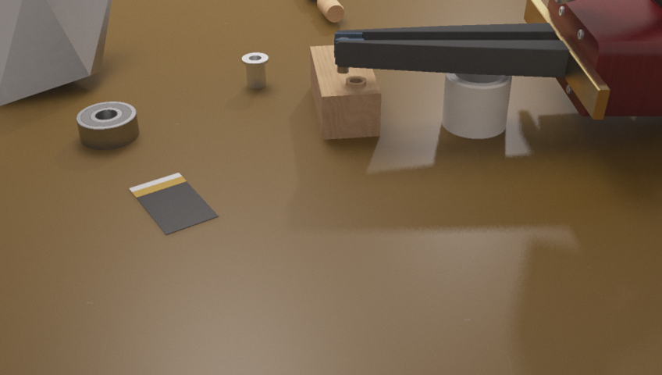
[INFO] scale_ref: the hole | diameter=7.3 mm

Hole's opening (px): [356, 79]
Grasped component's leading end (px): [342, 71]
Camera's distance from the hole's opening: 45.2 cm
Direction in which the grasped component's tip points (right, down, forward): [-0.03, 0.84, 0.54]
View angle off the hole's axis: 65°
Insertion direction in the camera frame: [0.01, 0.84, 0.54]
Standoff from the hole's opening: 5 mm
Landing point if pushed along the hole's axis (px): [342, 78]
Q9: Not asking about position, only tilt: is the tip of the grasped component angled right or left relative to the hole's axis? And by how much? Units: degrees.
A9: Left, 2°
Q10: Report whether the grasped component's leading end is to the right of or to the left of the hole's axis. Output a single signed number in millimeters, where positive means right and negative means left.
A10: -7
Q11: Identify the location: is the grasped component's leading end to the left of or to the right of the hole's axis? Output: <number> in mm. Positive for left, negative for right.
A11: 7
